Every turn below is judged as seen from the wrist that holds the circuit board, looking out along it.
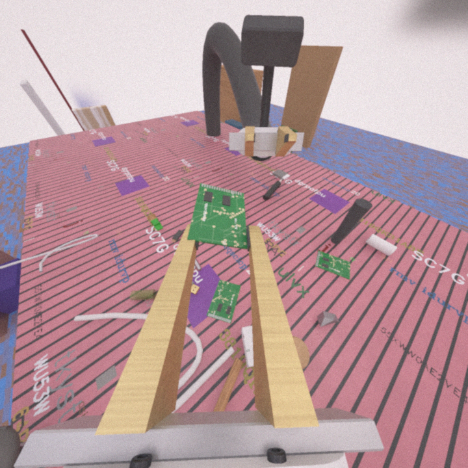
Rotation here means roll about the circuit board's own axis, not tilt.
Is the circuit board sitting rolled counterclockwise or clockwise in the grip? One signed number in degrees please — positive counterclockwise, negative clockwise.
-12
